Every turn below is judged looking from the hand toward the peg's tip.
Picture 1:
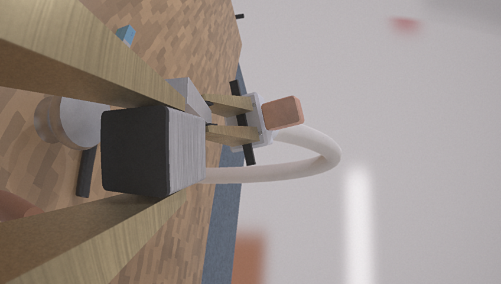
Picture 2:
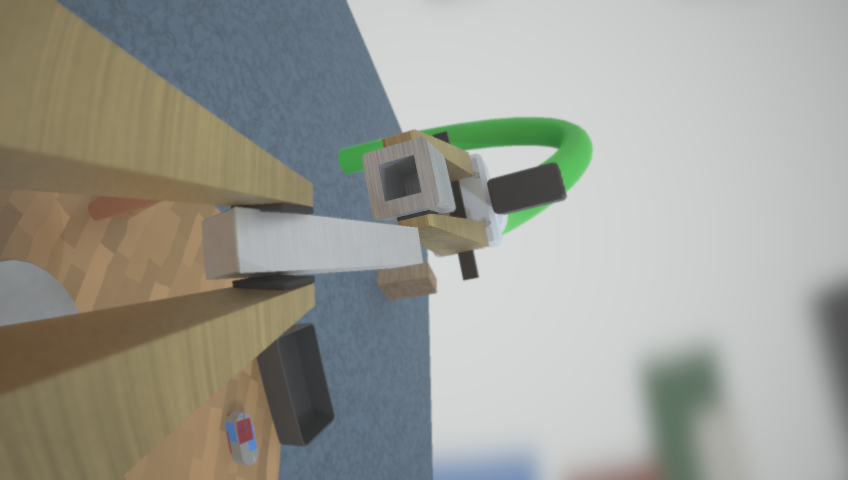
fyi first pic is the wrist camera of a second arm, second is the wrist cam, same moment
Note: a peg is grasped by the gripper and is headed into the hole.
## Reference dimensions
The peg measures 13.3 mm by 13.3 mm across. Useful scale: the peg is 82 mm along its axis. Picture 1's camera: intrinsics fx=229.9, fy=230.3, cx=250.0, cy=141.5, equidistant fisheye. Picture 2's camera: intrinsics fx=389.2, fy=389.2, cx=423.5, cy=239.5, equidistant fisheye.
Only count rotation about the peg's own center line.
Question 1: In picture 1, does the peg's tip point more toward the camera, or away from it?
toward
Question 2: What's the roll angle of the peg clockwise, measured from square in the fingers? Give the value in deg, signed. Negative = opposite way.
-10
